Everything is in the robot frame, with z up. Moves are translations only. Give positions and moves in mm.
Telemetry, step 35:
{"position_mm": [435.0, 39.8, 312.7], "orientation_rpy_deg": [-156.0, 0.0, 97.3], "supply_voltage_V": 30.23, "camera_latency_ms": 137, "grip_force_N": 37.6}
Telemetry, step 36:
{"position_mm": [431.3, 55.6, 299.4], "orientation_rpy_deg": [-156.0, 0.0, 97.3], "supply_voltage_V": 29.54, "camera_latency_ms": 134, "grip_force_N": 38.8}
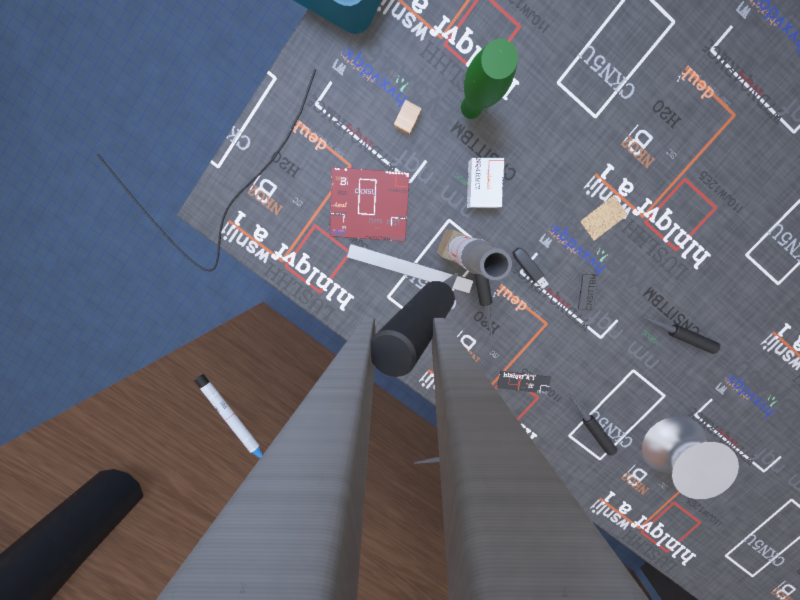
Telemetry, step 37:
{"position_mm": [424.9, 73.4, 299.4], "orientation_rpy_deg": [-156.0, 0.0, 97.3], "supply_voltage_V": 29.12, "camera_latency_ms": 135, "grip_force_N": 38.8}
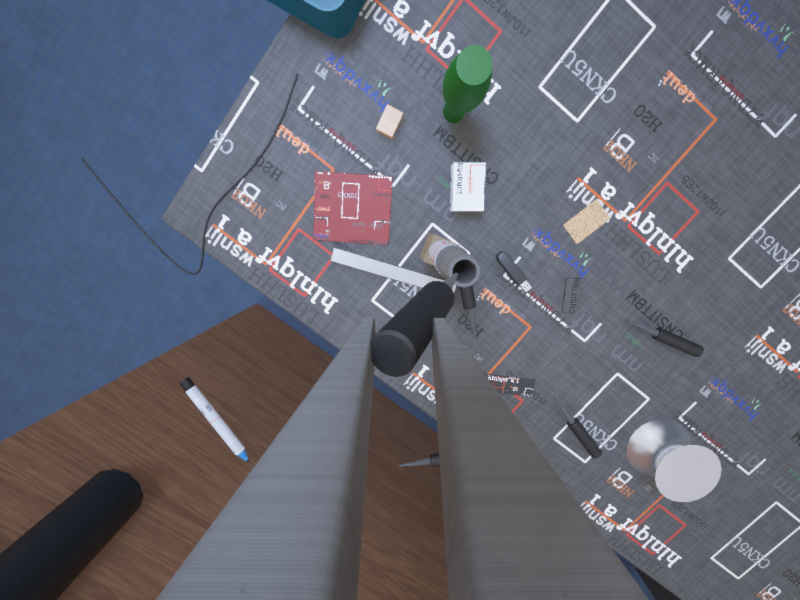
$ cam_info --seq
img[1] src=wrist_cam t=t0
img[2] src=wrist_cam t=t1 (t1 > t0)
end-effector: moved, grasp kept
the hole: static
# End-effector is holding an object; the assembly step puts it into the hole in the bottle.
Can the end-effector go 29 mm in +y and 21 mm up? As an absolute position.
[424.9, 102.4, 320.4]
